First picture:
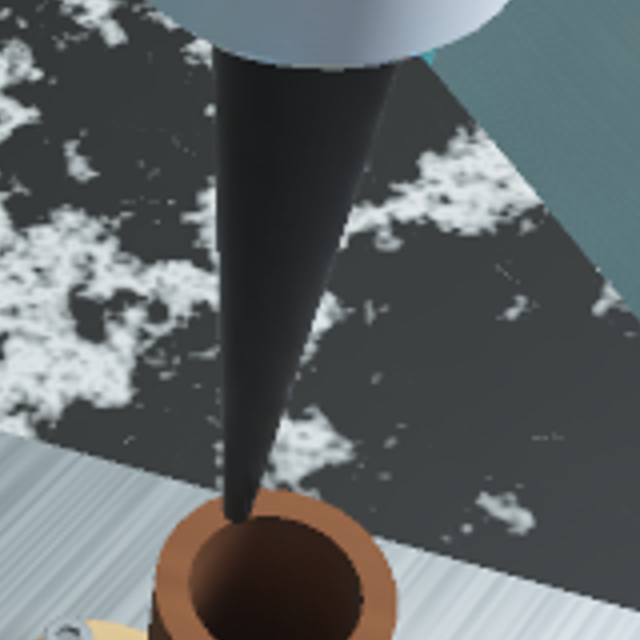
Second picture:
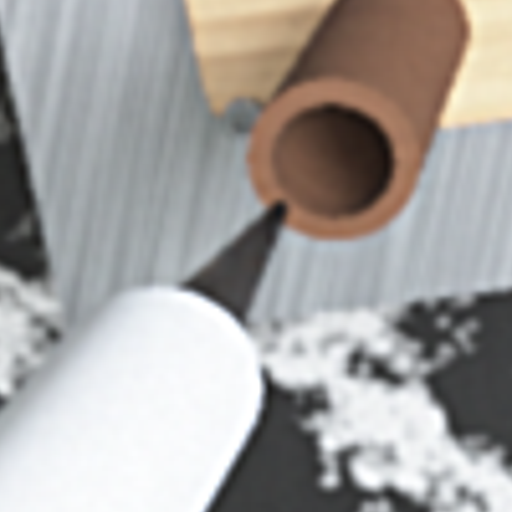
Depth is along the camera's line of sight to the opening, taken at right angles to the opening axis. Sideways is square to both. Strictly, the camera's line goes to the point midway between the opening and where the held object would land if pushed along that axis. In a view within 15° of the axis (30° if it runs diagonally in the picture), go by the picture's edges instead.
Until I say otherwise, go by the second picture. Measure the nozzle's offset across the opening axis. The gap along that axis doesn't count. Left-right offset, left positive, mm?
3.0 mm
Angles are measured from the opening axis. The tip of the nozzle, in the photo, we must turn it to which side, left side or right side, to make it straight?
left
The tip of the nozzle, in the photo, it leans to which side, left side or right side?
right
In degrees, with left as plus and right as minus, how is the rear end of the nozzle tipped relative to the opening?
+3°
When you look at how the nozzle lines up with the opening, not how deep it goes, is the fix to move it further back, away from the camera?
No
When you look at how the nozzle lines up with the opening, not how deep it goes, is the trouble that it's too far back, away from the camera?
Yes
